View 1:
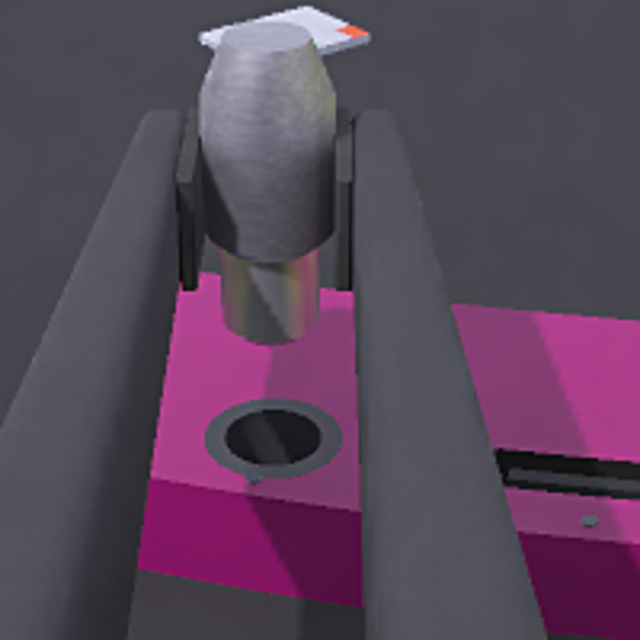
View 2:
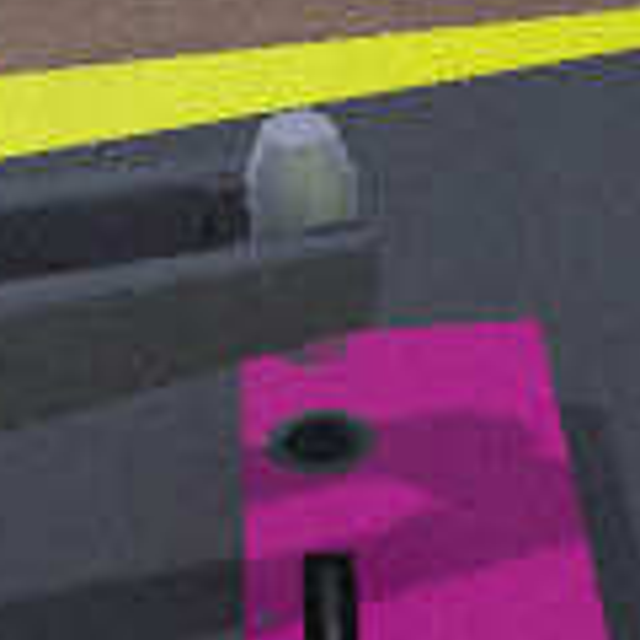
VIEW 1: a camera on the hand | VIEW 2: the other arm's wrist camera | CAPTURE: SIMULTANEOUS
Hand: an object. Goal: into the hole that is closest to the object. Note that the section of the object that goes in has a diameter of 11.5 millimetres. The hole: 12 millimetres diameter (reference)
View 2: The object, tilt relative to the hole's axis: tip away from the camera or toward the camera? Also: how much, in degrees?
0°

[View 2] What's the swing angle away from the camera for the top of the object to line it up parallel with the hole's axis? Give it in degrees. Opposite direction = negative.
0

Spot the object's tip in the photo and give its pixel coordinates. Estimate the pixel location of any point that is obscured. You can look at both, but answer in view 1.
[271, 328]

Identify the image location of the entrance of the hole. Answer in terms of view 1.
[273, 437]

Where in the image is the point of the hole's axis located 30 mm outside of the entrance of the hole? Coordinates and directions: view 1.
[269, 227]

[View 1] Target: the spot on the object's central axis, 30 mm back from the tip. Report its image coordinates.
[267, 97]

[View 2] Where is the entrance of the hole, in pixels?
[321, 440]

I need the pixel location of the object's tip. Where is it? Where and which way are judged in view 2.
[315, 353]

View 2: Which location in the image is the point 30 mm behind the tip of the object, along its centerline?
[300, 174]

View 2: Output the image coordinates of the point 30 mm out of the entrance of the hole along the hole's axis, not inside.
[307, 274]

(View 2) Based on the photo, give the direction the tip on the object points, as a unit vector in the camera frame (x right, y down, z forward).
[-0.01, 0.80, 0.59]

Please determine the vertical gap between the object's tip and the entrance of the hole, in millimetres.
16 mm

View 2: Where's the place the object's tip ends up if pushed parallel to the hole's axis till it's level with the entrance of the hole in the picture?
[322, 440]

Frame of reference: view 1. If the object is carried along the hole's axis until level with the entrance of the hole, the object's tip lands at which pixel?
[273, 436]
